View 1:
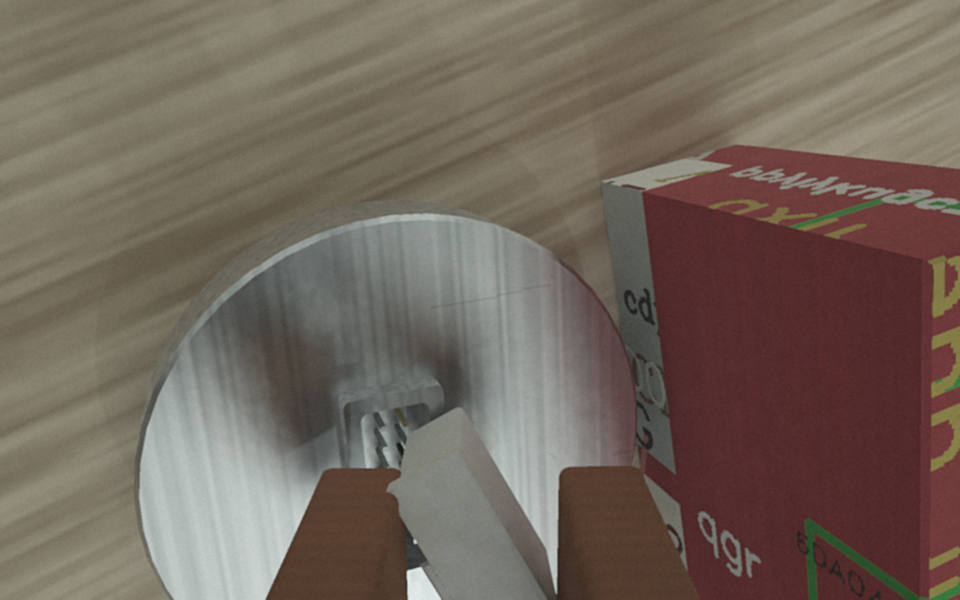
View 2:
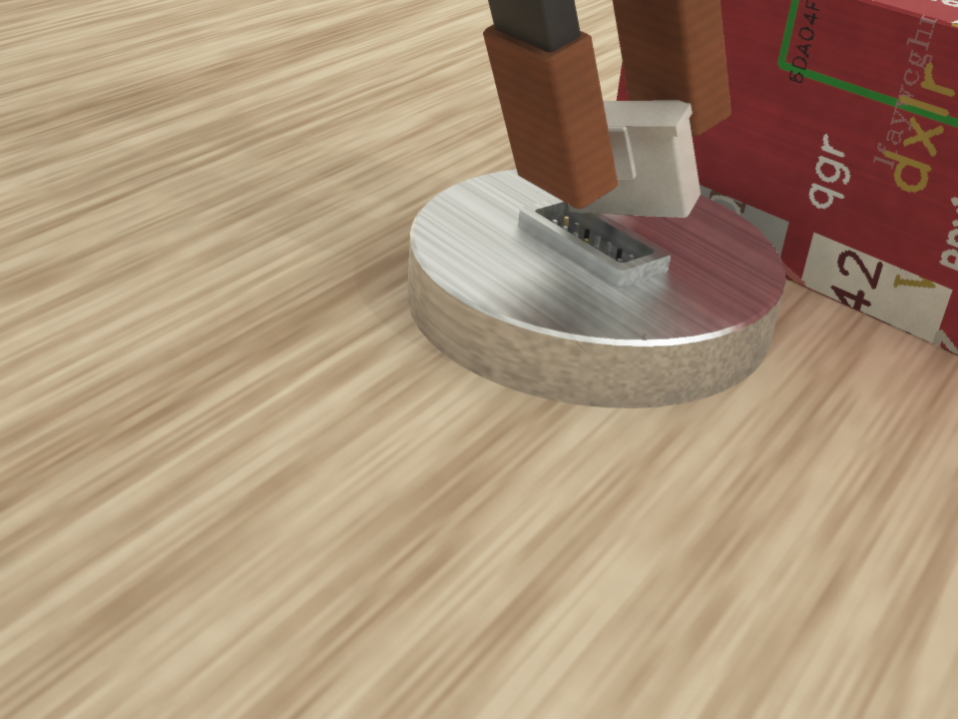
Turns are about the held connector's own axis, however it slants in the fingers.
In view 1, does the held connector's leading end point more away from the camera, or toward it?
Away
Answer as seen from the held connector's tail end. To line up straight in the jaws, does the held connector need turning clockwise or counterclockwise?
Clockwise
